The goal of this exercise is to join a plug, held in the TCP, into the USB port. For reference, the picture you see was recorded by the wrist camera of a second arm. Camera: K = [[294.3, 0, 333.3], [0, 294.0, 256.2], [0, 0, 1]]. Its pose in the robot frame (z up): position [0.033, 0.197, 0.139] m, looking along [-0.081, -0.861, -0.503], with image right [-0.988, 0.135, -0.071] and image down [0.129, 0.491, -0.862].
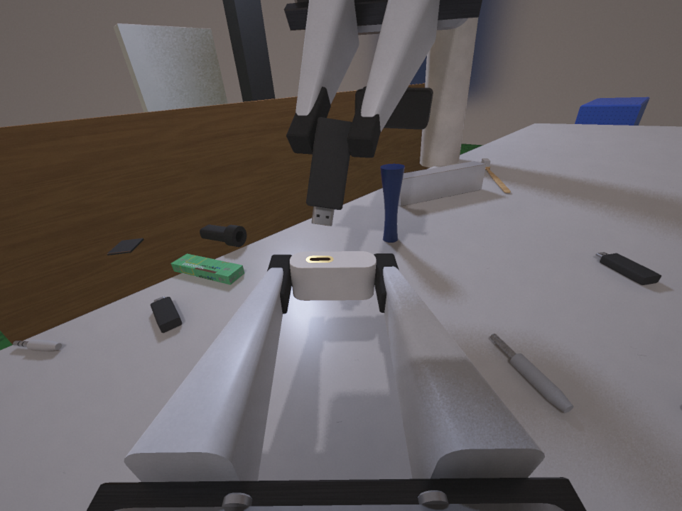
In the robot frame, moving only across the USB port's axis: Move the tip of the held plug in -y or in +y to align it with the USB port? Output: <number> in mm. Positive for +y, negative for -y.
5.7
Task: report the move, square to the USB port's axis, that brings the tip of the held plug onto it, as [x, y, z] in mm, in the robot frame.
[1.6, 5.7, 0.0]
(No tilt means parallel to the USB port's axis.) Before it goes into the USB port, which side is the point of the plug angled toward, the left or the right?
It's angled toward the left.
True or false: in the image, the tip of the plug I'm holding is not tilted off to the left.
False
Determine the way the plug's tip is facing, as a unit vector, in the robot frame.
[0.26, 0.40, -0.88]
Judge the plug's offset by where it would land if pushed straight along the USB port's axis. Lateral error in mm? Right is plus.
1.1 mm
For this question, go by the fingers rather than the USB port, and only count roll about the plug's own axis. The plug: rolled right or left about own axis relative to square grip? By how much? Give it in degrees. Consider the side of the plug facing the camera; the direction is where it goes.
right, 18 degrees
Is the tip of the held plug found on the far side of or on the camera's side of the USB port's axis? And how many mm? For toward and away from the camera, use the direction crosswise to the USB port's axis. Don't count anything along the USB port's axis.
far side, 5.8 mm
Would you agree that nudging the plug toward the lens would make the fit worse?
No
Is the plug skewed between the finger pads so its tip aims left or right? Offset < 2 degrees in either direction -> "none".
none
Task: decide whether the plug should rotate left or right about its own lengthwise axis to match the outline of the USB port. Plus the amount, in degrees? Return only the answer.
right, 1 degree
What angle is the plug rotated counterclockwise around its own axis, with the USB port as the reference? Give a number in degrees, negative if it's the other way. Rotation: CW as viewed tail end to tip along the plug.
-1
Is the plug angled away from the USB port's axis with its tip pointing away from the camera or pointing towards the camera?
towards
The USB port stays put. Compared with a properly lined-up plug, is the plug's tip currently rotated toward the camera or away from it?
The tip is rotated 26° toward the camera.
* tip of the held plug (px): (321, 225)
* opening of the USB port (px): (319, 259)
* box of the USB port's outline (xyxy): [309, 257, 330, 261]
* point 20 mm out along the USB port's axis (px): (318, 212)
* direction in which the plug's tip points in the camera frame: [-0.14, 0.99, 0.08]
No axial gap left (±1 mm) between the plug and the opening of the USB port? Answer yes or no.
no
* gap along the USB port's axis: 12.3 mm
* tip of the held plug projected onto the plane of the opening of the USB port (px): (322, 252)
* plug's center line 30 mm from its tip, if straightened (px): (319, 145)
